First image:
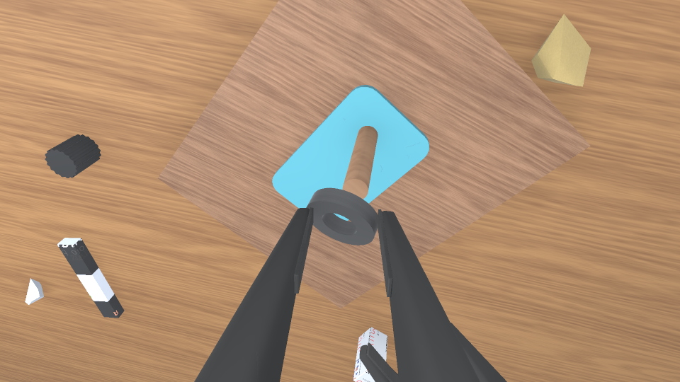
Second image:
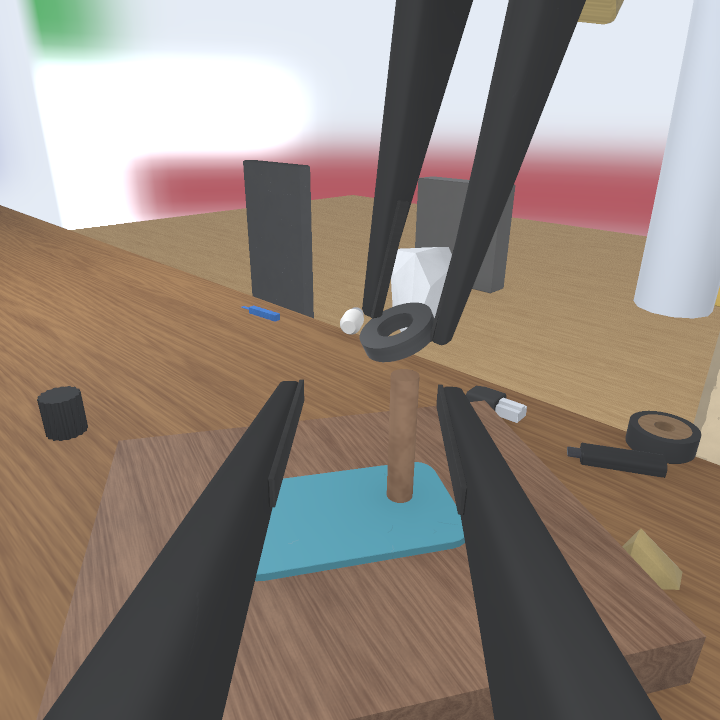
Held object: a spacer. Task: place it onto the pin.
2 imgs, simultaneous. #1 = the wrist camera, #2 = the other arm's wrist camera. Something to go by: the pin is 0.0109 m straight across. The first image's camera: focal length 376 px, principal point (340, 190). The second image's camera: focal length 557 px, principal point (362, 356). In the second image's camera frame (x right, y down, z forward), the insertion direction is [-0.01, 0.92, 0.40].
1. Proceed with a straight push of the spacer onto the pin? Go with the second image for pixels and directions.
No. Tilt the spacer's rear end 23° right and 11° away from the camera, pivoting on its leading end. Move the spacer 2.0 mm right. Then slide it straight on.
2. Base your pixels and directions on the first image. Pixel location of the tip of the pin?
(355, 190)
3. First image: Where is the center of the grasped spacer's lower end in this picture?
(345, 210)
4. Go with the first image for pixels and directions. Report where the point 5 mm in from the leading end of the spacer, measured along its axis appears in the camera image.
(340, 221)
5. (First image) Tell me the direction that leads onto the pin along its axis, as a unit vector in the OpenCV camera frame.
[0.16, -0.54, 0.83]
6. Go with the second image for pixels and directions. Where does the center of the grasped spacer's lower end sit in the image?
(401, 338)
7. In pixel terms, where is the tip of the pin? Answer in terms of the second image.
(405, 375)
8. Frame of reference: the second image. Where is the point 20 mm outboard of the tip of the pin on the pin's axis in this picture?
(407, 325)
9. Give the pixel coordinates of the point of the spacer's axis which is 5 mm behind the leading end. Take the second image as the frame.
(396, 327)
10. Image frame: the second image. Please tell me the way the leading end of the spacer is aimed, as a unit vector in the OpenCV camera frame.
[0.39, 0.78, 0.49]
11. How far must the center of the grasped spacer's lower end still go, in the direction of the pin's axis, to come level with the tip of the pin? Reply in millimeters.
14.6 mm
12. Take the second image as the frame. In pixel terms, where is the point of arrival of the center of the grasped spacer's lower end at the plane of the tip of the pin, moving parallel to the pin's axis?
(399, 374)
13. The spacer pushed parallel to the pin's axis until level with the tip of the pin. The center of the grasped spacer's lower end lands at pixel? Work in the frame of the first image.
(350, 190)
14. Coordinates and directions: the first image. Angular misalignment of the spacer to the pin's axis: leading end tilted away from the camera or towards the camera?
Towards
